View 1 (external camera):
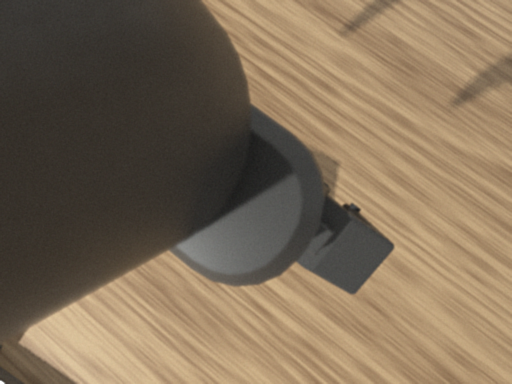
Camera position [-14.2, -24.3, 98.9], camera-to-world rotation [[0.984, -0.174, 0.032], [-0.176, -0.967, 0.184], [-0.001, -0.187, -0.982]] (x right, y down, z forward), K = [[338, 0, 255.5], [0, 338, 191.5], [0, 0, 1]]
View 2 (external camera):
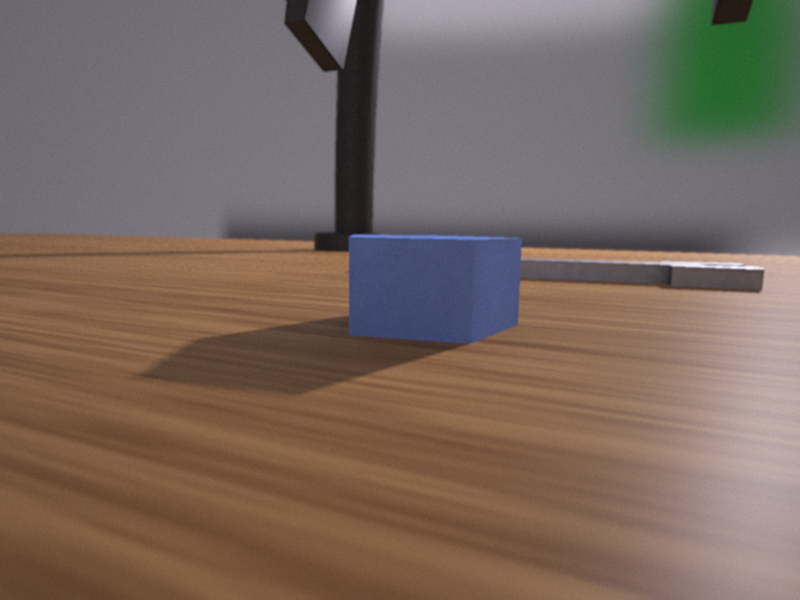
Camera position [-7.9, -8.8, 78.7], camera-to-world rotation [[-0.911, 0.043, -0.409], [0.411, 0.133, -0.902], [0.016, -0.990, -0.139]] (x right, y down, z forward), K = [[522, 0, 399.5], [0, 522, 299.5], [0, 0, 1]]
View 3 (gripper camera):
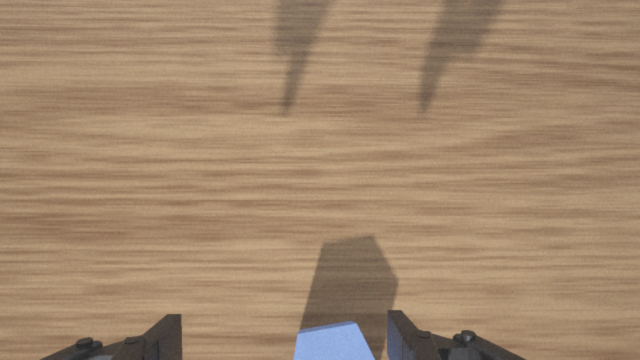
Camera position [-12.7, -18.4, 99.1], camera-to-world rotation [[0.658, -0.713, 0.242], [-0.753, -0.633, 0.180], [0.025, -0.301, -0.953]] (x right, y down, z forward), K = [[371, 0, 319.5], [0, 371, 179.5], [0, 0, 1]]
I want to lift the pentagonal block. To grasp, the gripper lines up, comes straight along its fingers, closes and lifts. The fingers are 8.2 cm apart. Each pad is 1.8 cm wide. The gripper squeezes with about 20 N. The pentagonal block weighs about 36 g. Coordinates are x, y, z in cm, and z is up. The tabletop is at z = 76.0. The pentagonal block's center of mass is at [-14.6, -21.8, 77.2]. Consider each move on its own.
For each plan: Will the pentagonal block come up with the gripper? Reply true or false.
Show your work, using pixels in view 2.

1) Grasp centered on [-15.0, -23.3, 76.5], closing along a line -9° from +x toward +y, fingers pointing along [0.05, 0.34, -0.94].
Open fingertips: [281, 301] and [534, 296]
Their height above the table: 0.5 cm
Way in: clear.
The fingers overlap it by 2.1 cm from their tips.
Width at the pads: 3.9 cm
Once gripped, the pads press on it about 20° from head-on.
Weight: about 36 g
Center of mass: [427, 281]
The pads can hold that.
Answer: true

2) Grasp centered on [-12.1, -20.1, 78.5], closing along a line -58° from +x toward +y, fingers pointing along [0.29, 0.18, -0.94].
Open fingertips: [244, 233] and [542, 242]
Their height above the table: 2.5 cm
Way in: clear.
The fingers overlap it by 0.3 cm from their tips.
They only catch its edge, so the first finger pushes it aside.
Answer: false

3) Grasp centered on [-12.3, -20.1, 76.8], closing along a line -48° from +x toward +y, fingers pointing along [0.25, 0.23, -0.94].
Open fingertips: [233, 298] and [550, 326]
Their height above the table: 0.8 cm
Way in: clear.
The fingers overlap it by 2.1 cm from their tips.
Width at the pads: 3.5 cm
Once gripped, the pads press on it about 20° from head-on.
Weight: about 36 g
Center of mass: [427, 281]
The pads can hold that.
Answer: true

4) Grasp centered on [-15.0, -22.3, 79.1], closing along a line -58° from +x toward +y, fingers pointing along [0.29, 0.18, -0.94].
Open fingertips: [324, 214] and [578, 213]
Their height above the table: 3.1 cm
Way in: clear.
Between the pads: nothing. They close 0.4 cm short of it.
Answer: false

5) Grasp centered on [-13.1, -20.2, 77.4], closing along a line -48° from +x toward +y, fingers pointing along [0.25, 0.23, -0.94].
Open fingertips: [263, 272] and [578, 291]
Their height above the table: 1.4 cm
Way in: clear.
The fingers overlap it by 1.4 cm from their tips.
Width at the pads: 3.9 cm
Once gripped, the pads press on it about 20° from head-on.
Weight: about 36 g
Center of mass: [427, 281]
The pads can hold that.
Answer: true

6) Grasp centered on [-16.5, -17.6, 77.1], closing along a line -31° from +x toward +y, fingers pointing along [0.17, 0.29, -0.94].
Open fingertips: [405, 297] and [784, 309]
Their height above the table: 1.1 cm
Way in: a finger hits the pentagonal block at [409, 240].
Answer: false
